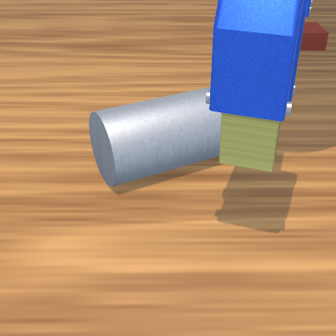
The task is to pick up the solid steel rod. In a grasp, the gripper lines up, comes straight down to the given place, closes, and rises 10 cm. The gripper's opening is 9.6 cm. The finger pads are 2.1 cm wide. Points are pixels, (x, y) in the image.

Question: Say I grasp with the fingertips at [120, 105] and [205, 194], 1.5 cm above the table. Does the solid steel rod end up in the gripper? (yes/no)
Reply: yes
